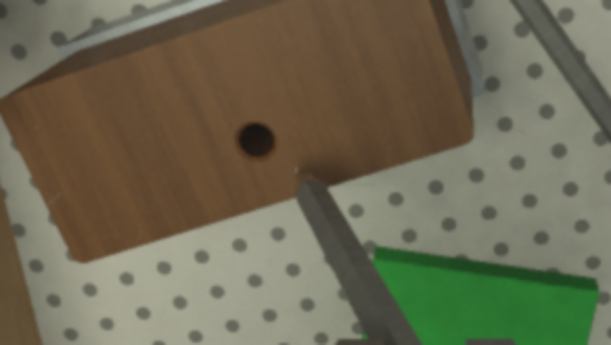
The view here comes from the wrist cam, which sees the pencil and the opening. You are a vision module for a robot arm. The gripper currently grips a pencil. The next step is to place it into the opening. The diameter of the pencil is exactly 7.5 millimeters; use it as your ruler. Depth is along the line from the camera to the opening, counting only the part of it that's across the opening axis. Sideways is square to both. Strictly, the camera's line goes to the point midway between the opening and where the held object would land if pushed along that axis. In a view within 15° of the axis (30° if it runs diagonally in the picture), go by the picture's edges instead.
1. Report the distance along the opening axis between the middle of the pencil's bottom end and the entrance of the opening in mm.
2.5 mm
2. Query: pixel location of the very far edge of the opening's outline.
(248, 156)
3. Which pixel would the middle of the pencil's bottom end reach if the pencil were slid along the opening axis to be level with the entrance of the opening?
(298, 164)
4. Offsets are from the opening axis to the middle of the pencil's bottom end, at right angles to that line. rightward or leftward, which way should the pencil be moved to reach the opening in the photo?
leftward
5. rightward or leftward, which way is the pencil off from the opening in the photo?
rightward
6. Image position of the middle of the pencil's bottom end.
(296, 168)
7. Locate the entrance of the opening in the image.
(255, 141)
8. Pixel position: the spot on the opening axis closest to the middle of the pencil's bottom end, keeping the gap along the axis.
(253, 145)
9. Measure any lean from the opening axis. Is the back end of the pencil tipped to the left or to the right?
right
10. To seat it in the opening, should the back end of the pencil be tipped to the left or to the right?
left
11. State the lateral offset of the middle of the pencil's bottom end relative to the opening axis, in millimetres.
10.6 mm
